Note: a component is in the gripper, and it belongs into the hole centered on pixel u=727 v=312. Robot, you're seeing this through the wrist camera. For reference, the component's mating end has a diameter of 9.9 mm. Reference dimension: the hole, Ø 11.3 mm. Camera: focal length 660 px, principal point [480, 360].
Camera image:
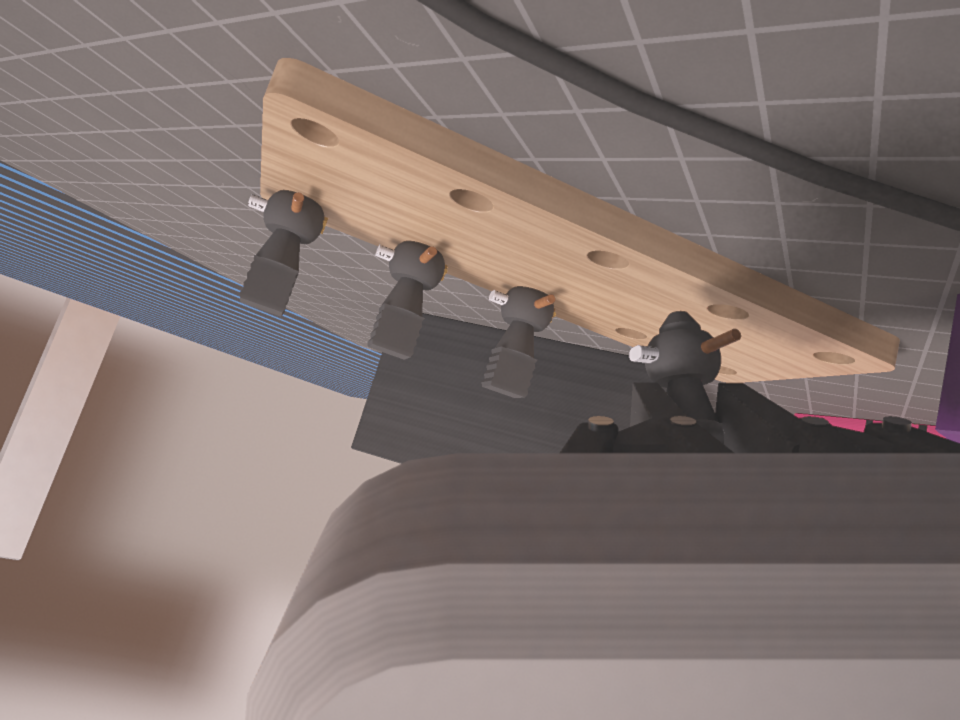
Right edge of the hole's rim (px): [748, 316]
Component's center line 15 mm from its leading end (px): [683, 372]
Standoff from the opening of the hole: 12 mm
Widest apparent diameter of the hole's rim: 42 px
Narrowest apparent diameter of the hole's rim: 13 px
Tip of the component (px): [678, 314]
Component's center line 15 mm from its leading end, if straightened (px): [664, 371]
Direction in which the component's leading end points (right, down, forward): [0.00, -0.96, 0.29]
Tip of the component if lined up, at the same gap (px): [718, 352]
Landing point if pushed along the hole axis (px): [689, 269]
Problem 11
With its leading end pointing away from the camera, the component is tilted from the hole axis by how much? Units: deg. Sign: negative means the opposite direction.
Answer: +2
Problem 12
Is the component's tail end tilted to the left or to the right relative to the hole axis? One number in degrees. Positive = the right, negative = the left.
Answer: +17
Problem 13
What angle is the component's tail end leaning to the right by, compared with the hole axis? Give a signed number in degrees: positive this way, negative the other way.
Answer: +17
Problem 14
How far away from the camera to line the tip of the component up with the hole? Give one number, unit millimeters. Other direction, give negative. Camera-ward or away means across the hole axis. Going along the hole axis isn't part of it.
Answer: +26
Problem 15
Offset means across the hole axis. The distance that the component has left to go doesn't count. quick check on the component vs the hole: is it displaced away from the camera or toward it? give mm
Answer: toward the camera, 26 mm
